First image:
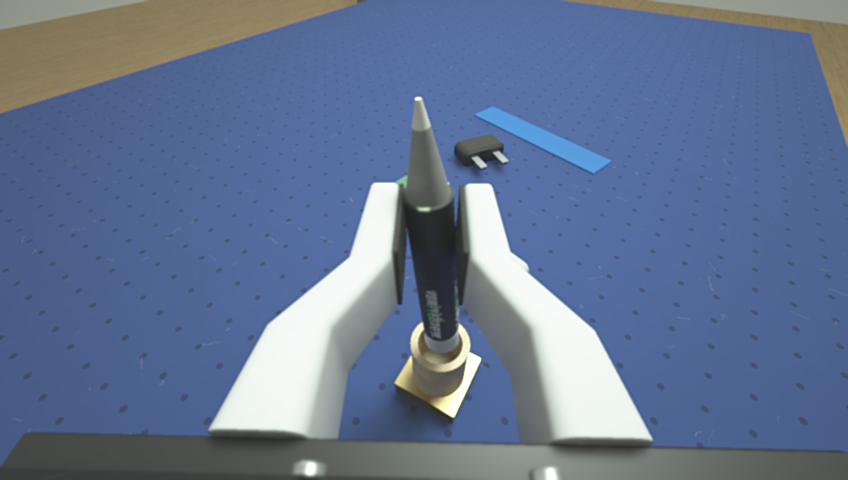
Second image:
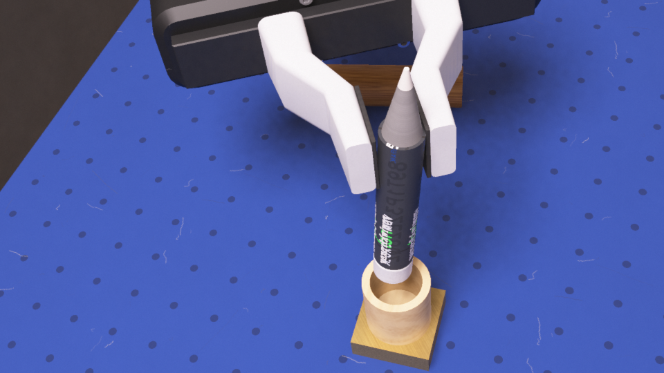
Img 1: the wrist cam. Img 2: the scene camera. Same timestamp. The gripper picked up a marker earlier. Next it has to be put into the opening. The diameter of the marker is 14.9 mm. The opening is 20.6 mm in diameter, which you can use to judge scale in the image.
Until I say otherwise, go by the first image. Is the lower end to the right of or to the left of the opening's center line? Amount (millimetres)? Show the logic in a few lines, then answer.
Lower end at x=442, y=338, opening at x=440, y=342
Gap along the axis ≈ 7.3 mm
Pushed straight in, it lands at x=441, y=346
Its miss has a component of 1.7 px right
Scale that way ≈ 2.22 px/mm
Offset = 1.7 / 2.22 = 0.8 mm
Answer: right, 0.8 mm

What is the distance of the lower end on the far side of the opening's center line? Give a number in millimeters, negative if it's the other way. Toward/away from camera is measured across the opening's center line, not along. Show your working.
The first image: lower end at x=442, y=338, opening at x=440, y=342
The second image: lower end at x=392, y=268, opening at x=395, y=281
Let g be the gap along the axis, d the offset away from the first image's camera, and s the offset to the right in the first image
s ≈ 0.7 mm
In the first image it looks 1.9 mm out along the axis: 0.48 g + 0.88 d = 1.9
In the second image it looks 5.1 mm out along the axis: 0.5 g - 0.86 d - 0.09 s = 5.1
Solving: g = 7.2 mm, d = -1.8 mm
Answer: -1.8

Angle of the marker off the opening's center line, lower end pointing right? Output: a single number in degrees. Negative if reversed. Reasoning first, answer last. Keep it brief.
Lower end at x=442, y=338
50 mm back along its center line: x=434, y=263
If it were straight, that would be at x=446, y=263
The difference has a component of 12.1 px left
At about 2.95 px/mm, that's 12.1 / 2.95 = 4.1 mm
Its back end leans asin(4.1 / 50) = 5° that way, so its lower end points right
Answer: 5

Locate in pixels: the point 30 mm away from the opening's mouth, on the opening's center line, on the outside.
x=442, y=305

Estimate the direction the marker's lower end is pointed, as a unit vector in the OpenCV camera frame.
[0.08, 0.71, 0.69]

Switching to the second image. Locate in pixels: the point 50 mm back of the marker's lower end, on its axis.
x=398, y=190

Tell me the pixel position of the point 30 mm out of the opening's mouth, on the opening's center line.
x=392, y=239

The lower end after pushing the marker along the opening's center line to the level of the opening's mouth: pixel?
x=393, y=277

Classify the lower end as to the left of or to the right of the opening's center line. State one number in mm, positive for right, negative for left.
-0.9

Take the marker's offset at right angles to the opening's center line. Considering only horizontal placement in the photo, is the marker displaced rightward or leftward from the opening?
It's displaced leftward.
